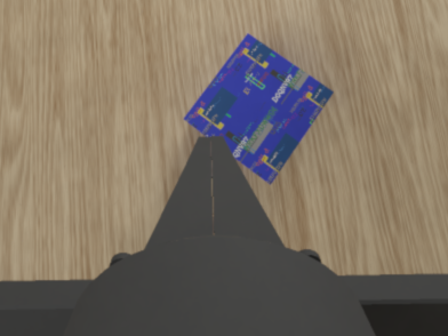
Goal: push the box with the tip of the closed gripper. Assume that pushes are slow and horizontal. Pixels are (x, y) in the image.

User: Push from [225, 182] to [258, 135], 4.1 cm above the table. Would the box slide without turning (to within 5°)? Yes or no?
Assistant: No
